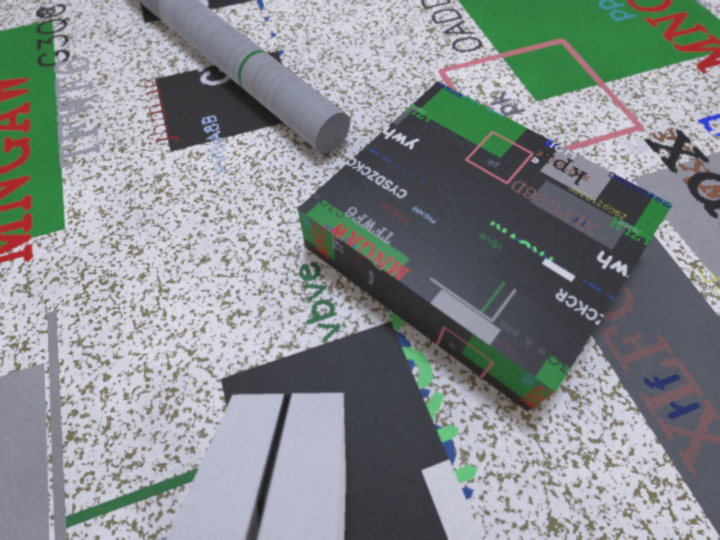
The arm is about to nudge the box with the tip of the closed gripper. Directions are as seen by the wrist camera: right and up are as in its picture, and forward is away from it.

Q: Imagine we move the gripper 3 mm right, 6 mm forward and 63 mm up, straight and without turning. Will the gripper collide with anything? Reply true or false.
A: false

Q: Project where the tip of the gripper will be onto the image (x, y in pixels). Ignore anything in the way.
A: (305, 169)
